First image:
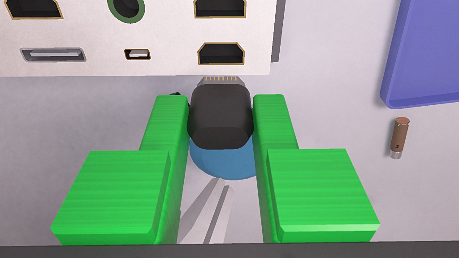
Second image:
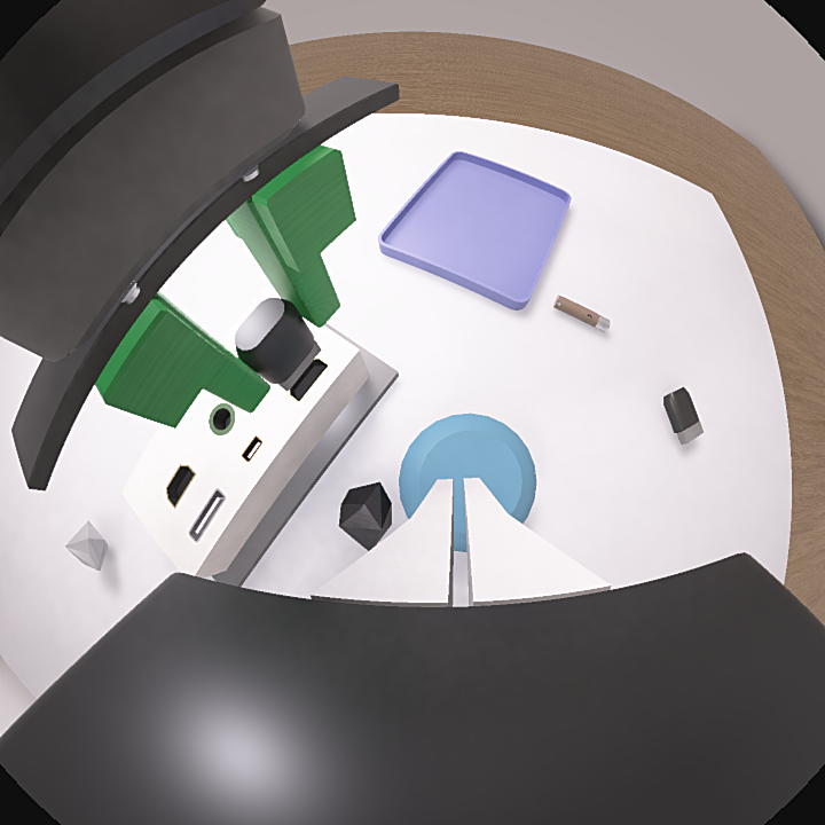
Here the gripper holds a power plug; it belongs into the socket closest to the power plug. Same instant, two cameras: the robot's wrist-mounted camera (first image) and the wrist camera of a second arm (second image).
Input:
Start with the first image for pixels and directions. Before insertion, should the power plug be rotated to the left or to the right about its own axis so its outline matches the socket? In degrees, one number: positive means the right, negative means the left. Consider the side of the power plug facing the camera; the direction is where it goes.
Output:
0.0
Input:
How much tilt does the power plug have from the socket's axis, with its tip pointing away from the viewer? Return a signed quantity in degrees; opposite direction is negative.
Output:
0.0
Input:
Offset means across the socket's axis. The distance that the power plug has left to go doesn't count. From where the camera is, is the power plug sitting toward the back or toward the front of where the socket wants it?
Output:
back
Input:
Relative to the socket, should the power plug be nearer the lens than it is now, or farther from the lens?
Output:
Nearer
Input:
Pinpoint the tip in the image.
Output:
[221, 85]
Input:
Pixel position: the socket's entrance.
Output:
[221, 53]
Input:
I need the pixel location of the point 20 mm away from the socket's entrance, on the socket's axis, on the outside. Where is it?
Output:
[220, 71]
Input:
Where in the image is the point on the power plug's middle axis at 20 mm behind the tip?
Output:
[220, 109]
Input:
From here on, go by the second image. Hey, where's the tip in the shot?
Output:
[296, 364]
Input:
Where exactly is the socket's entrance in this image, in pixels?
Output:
[306, 377]
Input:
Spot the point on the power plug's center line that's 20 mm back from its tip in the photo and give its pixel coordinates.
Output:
[279, 345]
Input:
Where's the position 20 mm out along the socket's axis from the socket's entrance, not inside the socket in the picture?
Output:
[292, 363]
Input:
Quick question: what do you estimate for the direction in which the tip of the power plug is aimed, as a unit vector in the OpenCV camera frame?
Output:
[0.02, 0.23, 0.97]
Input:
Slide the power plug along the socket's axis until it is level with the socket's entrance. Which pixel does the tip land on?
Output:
[313, 382]
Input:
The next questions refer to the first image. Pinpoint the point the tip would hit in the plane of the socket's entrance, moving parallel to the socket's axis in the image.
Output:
[221, 62]
